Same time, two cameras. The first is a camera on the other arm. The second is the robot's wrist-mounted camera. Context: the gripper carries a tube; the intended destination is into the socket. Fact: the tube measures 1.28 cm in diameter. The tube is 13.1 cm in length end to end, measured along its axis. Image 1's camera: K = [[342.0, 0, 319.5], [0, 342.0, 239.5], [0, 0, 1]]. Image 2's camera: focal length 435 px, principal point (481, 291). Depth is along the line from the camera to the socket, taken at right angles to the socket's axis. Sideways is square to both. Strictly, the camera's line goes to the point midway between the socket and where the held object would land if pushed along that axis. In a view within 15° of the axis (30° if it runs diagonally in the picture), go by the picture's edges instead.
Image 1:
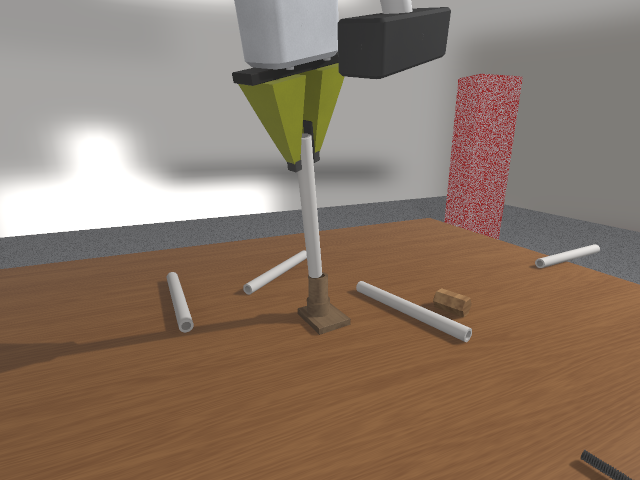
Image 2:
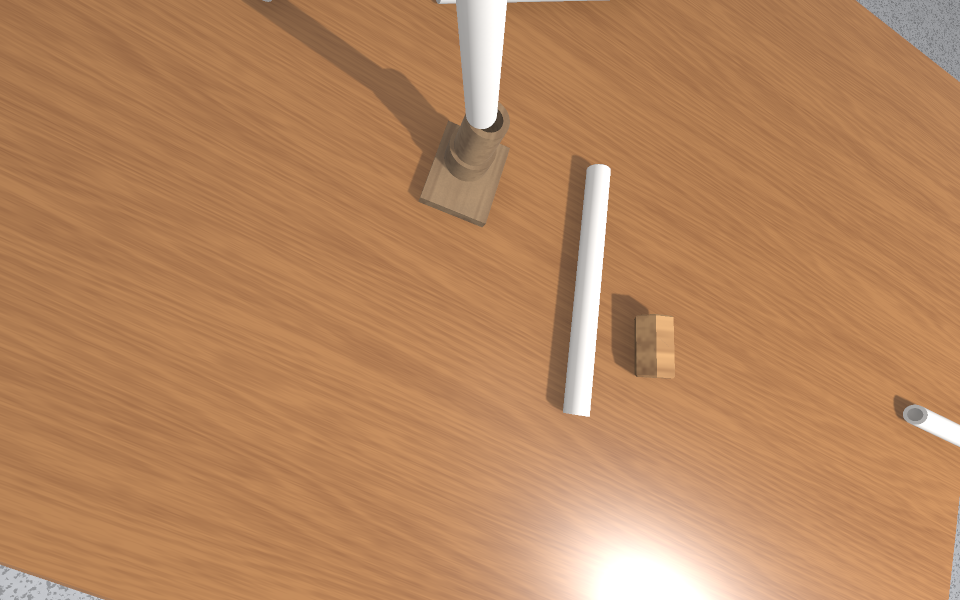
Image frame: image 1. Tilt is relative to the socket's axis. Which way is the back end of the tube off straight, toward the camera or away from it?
Toward the camera, by 18°.

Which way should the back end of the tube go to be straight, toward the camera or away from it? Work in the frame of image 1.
Away from the camera, by 18°.

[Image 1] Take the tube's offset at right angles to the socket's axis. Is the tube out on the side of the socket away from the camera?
No

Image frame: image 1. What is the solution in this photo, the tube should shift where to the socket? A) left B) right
B

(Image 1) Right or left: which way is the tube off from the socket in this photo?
It's off to the left.

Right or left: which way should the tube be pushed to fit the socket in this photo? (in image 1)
It should be pushed to the right.

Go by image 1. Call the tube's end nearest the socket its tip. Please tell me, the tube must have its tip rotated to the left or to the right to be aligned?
To the left.

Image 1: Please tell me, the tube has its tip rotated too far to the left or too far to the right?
Too far to the right.
